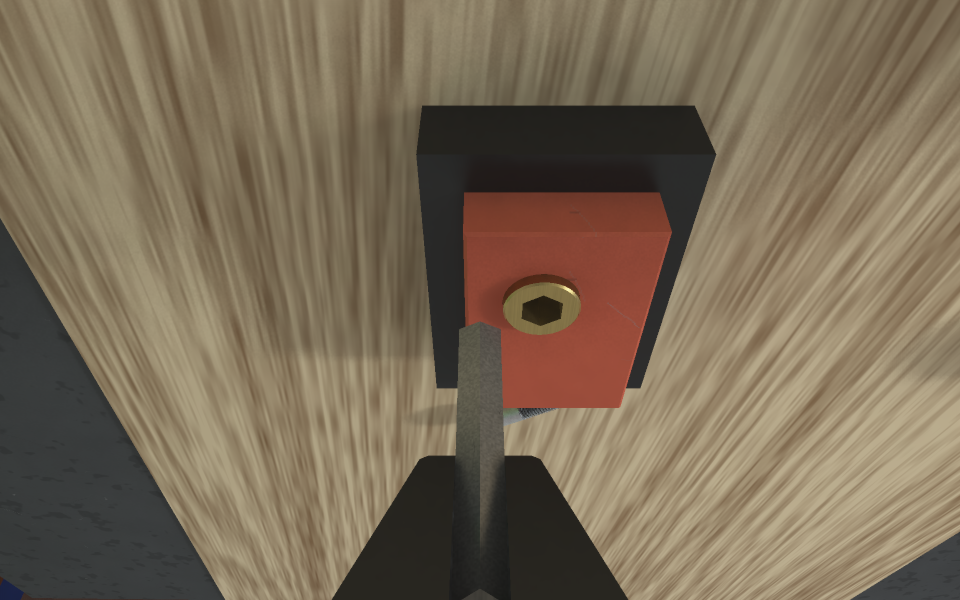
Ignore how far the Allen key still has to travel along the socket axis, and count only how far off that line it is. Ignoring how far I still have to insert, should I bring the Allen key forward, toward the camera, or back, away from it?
I should bring it back.

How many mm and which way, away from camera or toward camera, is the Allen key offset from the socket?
7.6 mm toward the camera.

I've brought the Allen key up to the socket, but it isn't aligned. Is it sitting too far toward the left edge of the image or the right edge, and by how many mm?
The left edge, 11.9 mm

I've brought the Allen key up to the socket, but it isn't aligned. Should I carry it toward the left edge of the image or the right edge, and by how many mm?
The right edge, 11.9 mm

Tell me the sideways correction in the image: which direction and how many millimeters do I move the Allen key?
Right, 11.9 mm
